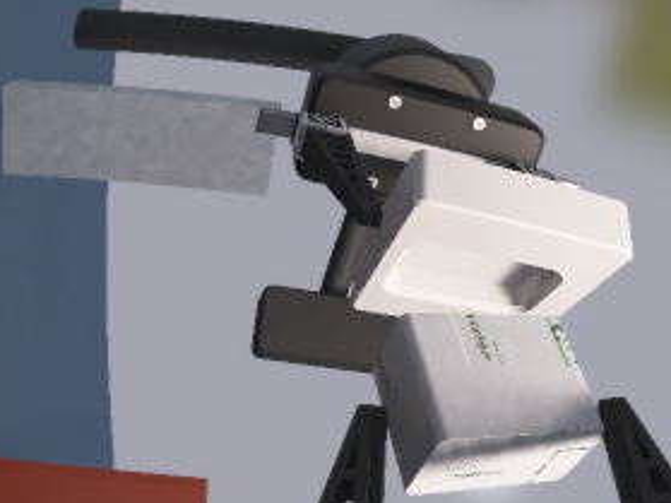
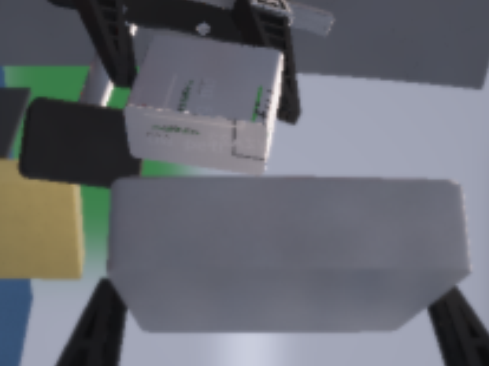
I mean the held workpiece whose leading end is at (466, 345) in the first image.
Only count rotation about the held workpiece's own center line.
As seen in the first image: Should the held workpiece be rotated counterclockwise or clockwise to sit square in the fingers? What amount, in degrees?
21.6 degrees counterclockwise

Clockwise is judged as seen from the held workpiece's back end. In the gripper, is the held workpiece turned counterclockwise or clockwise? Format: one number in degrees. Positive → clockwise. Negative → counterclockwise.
21.6

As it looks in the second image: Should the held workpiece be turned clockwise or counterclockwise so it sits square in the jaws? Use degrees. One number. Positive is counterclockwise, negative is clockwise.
-21.6

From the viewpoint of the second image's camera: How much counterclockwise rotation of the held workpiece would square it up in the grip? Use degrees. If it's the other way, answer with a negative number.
-21.6
